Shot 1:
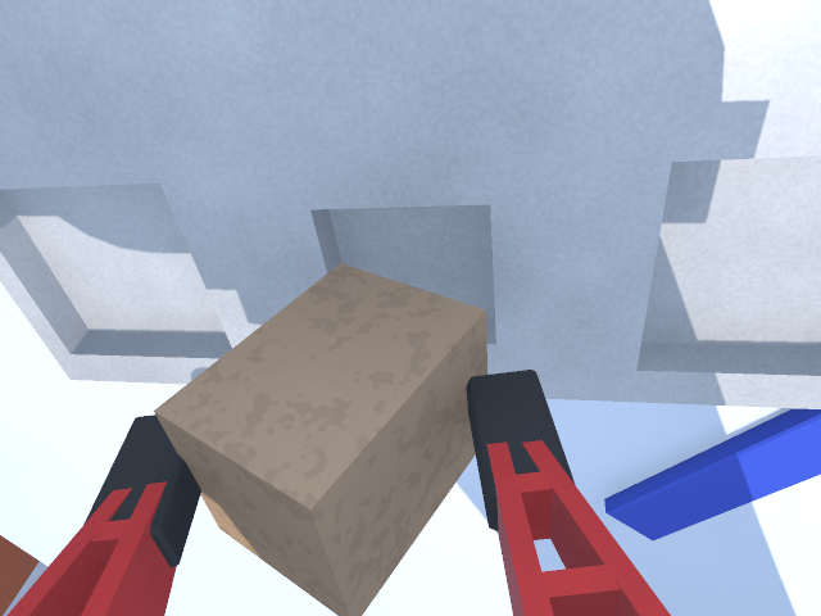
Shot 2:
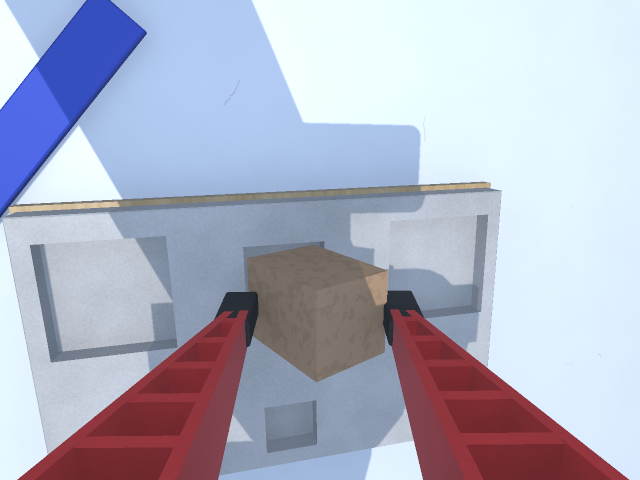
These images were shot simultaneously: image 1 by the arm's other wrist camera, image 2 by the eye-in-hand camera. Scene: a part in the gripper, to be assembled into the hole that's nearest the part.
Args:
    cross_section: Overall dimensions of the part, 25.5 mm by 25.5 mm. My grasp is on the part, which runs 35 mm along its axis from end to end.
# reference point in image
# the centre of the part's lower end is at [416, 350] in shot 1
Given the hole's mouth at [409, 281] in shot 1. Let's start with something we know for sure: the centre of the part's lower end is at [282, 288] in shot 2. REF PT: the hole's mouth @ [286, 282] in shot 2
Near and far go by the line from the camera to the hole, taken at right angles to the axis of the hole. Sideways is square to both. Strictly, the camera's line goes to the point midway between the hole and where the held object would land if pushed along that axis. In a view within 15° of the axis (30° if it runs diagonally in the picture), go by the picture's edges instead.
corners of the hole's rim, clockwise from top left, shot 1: [310, 209], [490, 204], [496, 344], [345, 341]
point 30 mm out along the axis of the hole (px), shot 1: [372, 415]
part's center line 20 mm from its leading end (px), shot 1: [334, 437]
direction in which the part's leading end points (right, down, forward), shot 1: [0.57, -0.55, 0.61]
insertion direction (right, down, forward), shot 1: [0.16, -0.64, 0.75]
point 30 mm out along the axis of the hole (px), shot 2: [301, 315]
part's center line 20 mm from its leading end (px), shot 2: [320, 307]
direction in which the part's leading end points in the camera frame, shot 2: [-0.62, -0.20, 0.76]
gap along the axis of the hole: 0.0138 m
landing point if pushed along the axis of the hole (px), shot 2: [277, 275]
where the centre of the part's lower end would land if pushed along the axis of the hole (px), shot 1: [428, 295]

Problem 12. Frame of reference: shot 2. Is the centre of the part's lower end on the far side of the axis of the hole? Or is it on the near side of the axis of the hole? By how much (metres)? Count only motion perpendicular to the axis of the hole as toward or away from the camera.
near side, 0.0041 m

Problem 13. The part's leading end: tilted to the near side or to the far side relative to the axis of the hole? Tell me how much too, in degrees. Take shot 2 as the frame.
near side, 11 degrees

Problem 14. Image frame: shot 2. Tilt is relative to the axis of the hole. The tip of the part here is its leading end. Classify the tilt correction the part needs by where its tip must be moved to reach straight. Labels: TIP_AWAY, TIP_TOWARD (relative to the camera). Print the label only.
TIP_AWAY

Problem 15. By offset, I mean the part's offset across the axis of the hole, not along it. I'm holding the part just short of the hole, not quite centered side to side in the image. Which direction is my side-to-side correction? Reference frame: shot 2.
Rightward.

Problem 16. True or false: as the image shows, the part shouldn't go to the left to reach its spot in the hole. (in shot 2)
True

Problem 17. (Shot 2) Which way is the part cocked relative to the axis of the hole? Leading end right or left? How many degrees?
left, 23 degrees

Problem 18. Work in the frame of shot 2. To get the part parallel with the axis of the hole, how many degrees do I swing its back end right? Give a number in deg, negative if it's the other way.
-23

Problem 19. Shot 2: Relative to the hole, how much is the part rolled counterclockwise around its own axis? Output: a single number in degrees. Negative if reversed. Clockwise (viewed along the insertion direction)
-1

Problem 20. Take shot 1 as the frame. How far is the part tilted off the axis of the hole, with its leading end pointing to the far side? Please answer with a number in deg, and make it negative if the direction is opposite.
-7

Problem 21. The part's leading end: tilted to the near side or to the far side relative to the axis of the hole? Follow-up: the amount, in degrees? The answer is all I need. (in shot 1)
near side, 7 degrees
